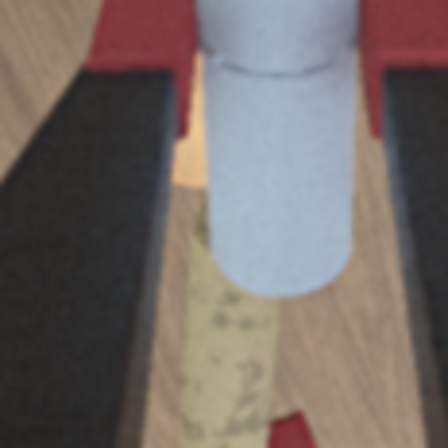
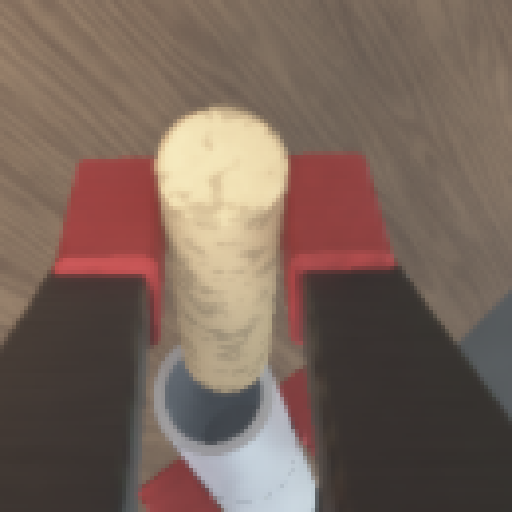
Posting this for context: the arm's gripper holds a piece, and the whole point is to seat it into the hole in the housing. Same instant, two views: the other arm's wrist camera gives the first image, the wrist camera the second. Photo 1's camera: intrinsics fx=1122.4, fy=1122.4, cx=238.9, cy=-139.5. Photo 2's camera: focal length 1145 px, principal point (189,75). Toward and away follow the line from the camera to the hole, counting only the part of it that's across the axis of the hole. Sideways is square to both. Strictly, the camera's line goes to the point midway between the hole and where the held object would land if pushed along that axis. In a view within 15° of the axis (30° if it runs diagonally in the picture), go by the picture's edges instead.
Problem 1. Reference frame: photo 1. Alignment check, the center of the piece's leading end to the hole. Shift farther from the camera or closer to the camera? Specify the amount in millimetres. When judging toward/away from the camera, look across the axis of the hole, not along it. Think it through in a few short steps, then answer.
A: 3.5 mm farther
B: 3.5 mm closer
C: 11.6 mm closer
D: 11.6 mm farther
Photo 1: tip at (241,222), hole at (280,238)
Photo 2: tip at (225,349), hole at (212,393)
Let g be the gap along the axis, d the offset away from photo 1's camera, and s the offset to the right in photo 1
s ≈ -4.4 mm
In photo 1 it looks -1.8 mm out along the axis: 0.69 g - 0.73 d - 0.02 s = -1.8
In photo 2 it looks 3.8 mm out along the axis: 0.31 g + 0.95 d - 0.05 s = 3.8
Solving: g = 0.9 mm, d = 3.5 mm
Answer: B

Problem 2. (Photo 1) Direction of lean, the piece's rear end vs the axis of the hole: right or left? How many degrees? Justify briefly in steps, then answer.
Tip at (241,222)
30 mm back along its center line: (224,417)
If it were straight, that would be at (247,394)
The difference has a component of 23.2 px left
At about 7.92 px/mm, that's 23.2 / 7.92 = 2.9 mm
Its rear end leans asin(2.9 / 30) = 6° that way, so its tip points right
Answer: left, 6°

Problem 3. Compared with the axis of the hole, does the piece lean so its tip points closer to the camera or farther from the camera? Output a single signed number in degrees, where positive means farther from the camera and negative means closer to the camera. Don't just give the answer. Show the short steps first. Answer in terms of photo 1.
Tip at (241,222)
30 mm back along its center line: (224,417)
If it were straight, that would be at (247,394)
The difference has a component of 24.3 px closer to the camera
At about 7.12 px/mm, that's 24.3 / 7.12 = 3.4 mm
Its rear end leans asin(3.4 / 30) = 7° that way, so its tip points farther from the camera
Answer: 7

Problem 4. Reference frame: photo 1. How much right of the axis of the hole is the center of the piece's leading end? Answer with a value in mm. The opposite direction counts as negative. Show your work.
Tip at (241,222), hole at (280,238)
Gap along the axis ≈ 0.9 mm
Pushed straight in, it lands at (241,216)
Its miss has a component of 38.9 px left
Scale that way ≈ 8.83 px/mm
Offset = 38.9 / 8.83 = 4.4 mm
Answer: -4.4
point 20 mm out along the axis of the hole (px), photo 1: (282,359)
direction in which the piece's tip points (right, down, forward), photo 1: [0.07, -0.93, -0.37]
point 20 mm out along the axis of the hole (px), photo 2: (184,343)
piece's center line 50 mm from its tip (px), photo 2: (222,200)
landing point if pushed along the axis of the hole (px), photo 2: (226,351)
